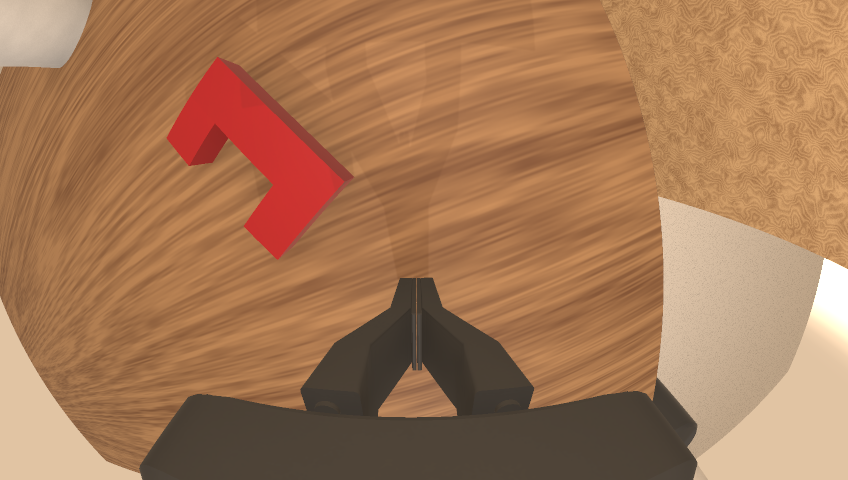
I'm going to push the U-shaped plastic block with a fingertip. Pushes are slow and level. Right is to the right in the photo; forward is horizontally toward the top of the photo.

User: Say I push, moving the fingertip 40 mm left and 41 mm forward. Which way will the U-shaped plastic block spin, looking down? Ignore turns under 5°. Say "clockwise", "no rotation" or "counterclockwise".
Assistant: no rotation

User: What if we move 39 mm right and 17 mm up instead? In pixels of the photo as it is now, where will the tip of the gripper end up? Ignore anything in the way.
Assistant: [524, 323]

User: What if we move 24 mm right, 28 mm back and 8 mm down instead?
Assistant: [468, 345]

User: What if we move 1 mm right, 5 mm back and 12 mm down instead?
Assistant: [418, 300]

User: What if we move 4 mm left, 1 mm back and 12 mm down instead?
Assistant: [407, 292]

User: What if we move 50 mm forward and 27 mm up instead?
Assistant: [415, 184]
